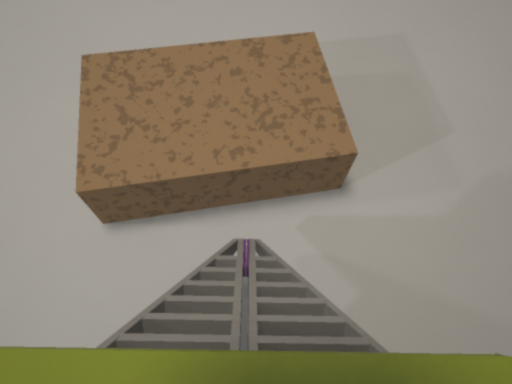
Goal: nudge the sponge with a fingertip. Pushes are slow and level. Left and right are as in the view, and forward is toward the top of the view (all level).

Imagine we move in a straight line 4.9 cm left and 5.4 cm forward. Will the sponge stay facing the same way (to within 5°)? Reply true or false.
false

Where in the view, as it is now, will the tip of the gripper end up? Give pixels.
(134, 122)
